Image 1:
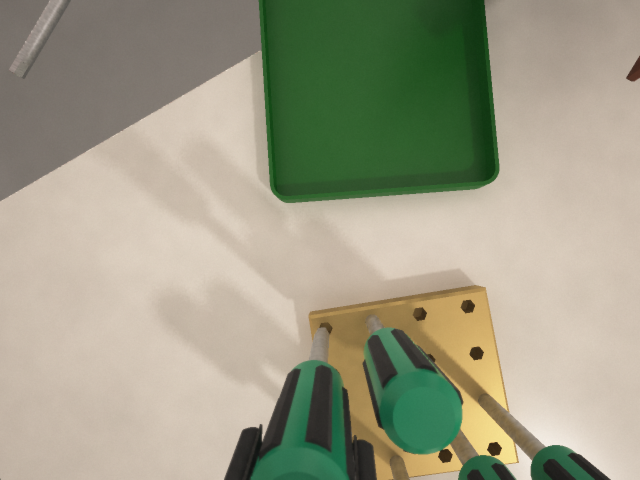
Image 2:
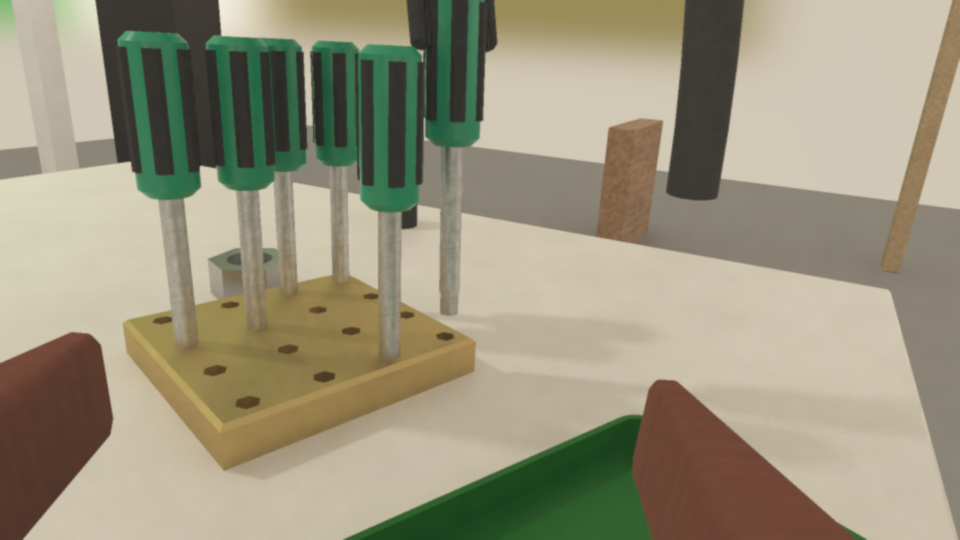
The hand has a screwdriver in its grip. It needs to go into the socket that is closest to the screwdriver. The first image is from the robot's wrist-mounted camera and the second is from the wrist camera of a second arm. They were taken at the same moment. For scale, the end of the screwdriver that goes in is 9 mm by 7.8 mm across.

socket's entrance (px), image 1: [325, 328]
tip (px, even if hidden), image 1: [322, 333]
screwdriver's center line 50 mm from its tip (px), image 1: [317, 364]
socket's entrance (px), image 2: [445, 336]
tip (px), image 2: [448, 312]
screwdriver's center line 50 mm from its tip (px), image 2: [451, 201]
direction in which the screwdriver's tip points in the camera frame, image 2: [-0.03, 0.95, 0.31]
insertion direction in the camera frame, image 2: [-0.05, 0.94, 0.33]
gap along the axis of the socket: 10.7 mm
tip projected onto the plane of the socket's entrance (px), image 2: [448, 335]
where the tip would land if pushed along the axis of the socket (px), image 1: [322, 329]

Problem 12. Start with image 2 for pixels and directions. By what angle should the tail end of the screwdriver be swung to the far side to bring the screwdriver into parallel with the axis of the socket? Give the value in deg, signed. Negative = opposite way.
-1

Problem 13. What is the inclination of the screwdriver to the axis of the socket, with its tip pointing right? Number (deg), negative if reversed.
1

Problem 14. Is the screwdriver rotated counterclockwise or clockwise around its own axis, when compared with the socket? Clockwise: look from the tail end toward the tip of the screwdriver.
clockwise

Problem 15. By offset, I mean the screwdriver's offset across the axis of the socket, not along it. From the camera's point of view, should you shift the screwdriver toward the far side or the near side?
The near side

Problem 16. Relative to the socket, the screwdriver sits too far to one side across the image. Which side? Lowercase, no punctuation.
right

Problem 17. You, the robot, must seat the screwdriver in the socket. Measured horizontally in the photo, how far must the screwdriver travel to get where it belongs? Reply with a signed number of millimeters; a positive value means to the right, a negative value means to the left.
-1.2 mm
